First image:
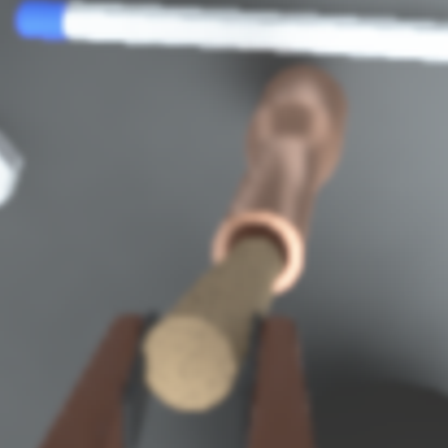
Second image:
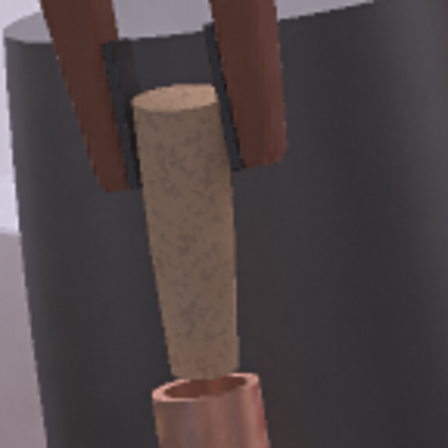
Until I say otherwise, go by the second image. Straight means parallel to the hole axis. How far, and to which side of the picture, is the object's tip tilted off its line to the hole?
3° to the left
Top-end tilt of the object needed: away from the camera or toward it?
The top end needs tilting 7° away from the camera.
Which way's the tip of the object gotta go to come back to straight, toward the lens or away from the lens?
Toward
